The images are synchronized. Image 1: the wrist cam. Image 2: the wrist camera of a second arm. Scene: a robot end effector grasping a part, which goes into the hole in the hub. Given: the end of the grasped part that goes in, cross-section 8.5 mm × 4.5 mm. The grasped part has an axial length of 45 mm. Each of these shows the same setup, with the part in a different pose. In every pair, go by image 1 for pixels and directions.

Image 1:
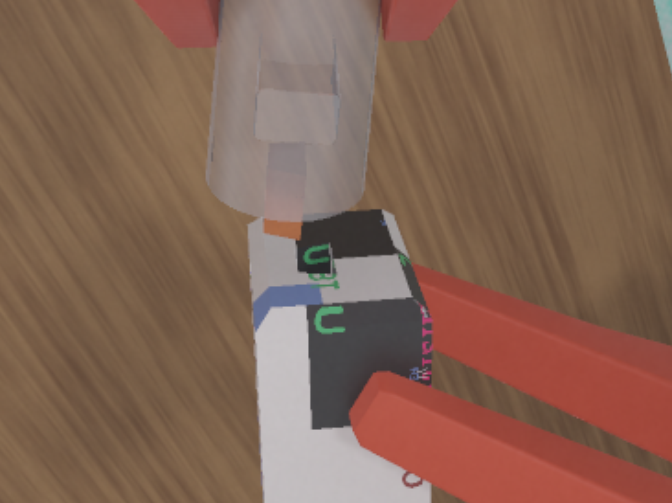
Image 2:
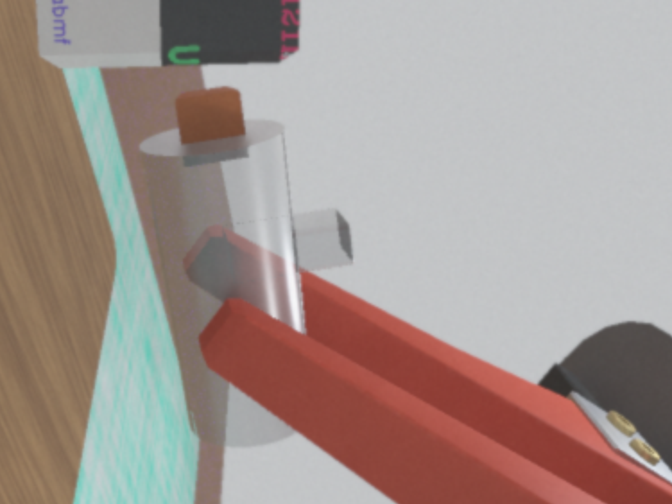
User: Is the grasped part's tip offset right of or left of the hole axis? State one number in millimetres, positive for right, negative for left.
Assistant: -4.0

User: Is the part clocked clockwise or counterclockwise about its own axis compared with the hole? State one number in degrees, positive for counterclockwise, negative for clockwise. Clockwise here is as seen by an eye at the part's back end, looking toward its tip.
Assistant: -4

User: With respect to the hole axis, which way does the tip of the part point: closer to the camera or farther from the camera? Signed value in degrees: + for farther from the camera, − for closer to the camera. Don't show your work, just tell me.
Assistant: +7

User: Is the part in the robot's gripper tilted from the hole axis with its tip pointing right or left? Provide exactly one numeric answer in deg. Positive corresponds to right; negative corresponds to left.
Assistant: -7

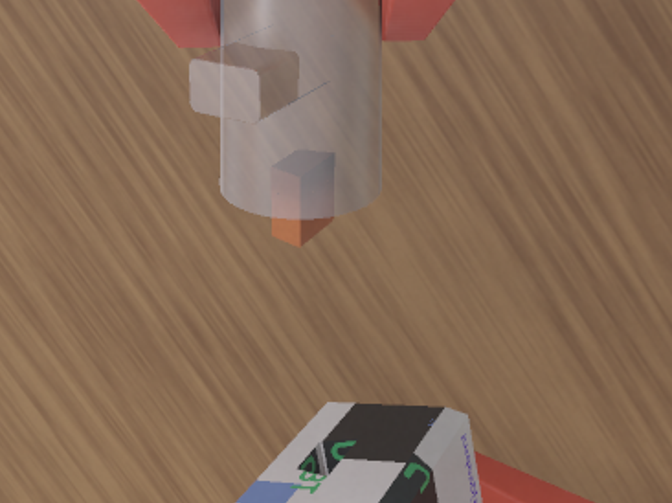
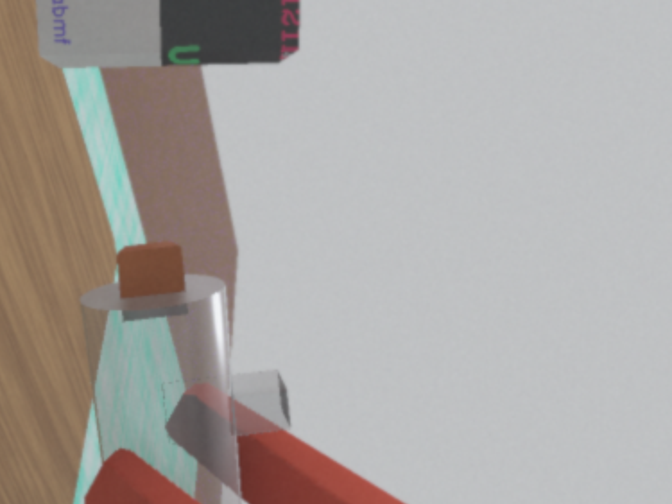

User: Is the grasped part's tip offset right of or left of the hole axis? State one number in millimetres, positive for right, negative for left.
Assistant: +2.1

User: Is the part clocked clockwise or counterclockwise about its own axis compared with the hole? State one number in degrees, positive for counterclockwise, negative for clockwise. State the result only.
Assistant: -3

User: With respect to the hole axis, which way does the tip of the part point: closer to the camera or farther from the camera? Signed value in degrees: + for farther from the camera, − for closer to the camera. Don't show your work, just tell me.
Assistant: +11

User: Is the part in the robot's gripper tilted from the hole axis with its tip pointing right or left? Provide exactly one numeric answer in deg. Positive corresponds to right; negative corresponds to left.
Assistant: -10
